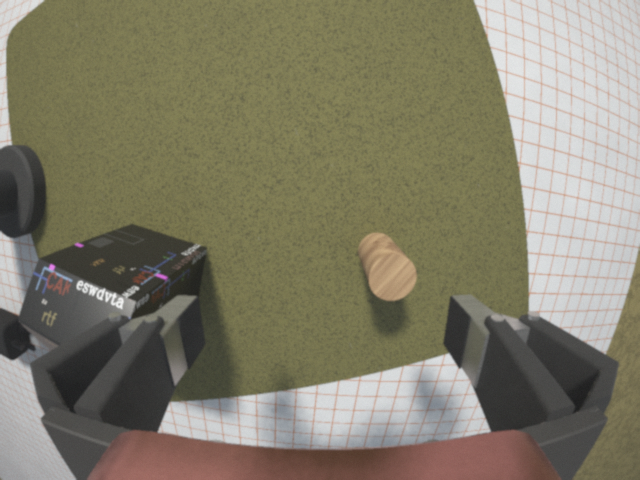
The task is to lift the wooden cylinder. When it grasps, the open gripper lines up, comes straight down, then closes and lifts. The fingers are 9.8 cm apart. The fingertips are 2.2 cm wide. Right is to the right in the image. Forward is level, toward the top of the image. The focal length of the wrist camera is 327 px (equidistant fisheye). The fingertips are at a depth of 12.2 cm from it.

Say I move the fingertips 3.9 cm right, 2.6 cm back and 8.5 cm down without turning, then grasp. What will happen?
It slips out as the fingers close.

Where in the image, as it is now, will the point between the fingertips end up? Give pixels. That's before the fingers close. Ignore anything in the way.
(383, 298)

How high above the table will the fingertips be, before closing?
2.9 cm
